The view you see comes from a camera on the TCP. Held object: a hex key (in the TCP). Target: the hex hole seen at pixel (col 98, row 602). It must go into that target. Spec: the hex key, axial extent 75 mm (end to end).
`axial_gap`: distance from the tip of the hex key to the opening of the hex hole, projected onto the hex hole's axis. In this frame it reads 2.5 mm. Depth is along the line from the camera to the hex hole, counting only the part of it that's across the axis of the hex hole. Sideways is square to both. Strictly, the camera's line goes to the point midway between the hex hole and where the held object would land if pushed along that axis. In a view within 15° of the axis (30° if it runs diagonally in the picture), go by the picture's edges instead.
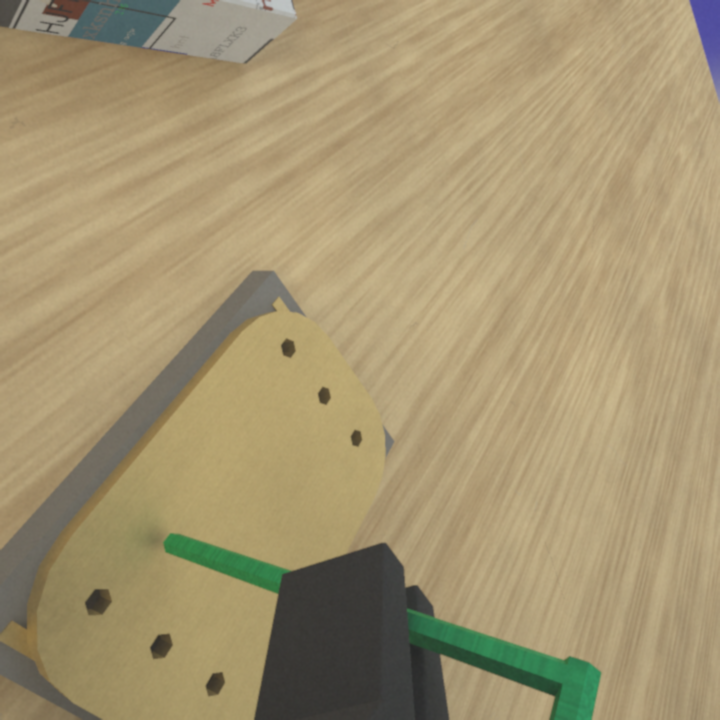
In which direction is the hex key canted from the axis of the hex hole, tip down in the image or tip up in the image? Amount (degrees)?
up, 1°

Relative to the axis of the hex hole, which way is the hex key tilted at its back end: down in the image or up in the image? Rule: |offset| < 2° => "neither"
neither

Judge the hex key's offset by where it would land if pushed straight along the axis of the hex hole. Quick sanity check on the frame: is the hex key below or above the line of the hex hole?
Above

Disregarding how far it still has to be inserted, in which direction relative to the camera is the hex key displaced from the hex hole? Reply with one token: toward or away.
away

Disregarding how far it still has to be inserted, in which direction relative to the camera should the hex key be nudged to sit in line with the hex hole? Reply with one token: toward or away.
toward

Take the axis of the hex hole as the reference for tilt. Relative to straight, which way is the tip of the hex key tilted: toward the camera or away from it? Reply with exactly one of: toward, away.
toward

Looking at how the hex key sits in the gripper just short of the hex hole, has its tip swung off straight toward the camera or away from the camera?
Its tip has swung 5° toward the camera.

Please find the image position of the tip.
[171, 542]

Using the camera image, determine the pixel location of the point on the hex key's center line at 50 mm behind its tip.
[397, 621]

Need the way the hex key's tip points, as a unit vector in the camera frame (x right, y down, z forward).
[-0.79, -0.01, 0.61]

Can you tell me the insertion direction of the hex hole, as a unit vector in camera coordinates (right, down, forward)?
[-0.75, 0.05, 0.65]

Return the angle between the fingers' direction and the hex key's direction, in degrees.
60°

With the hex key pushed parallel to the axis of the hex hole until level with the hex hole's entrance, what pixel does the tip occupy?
[164, 540]
